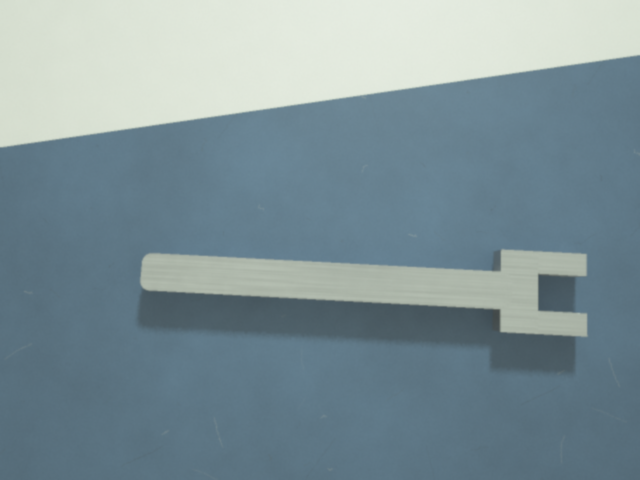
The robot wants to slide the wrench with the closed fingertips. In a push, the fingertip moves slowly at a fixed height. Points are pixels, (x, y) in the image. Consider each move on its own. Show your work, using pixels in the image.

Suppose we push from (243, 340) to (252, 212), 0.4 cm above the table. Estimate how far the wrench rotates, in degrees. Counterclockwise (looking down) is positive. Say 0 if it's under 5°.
Center of mass: (382, 284)
Looking along the push, its line passes 6.4 cm left of the center of mass.
Pushing on the left turns it clockwise.
Answer: -23

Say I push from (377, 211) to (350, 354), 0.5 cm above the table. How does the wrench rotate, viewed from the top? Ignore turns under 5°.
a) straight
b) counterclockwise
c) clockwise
Center of mass: (382, 284)
Looking along the push, its line passes 0.8 cm right of the center of mass.
Pushing on the right turns it counterclockwise.
Answer: b

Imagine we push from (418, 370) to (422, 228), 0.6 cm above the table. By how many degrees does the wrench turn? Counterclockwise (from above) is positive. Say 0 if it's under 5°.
Center of mass: (382, 284)
Looking along the push, its line passes 1.8 cm right of the center of mass.
Pushing on the right turns it counterclockwise.
Answer: 22

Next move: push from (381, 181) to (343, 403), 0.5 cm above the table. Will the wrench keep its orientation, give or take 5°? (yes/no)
Center of mass: (382, 284)
Looking along the push, its line passes 0.9 cm right of the center of mass.
Pushing on the right turns it counterclockwise.
Answer: no

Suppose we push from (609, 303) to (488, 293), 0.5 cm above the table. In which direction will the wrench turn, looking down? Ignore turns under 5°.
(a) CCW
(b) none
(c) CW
Center of mass: (382, 284)
The line of the push goes through the center of mass.
That leaves almost no lever to turn it.
Answer: b

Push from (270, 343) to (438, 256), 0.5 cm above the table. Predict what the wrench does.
Center of mass: (382, 284)
The line of the push goes through the center of mass.
That leaves almost no lever to turn it.
Answer: It slides along with almost no turn.
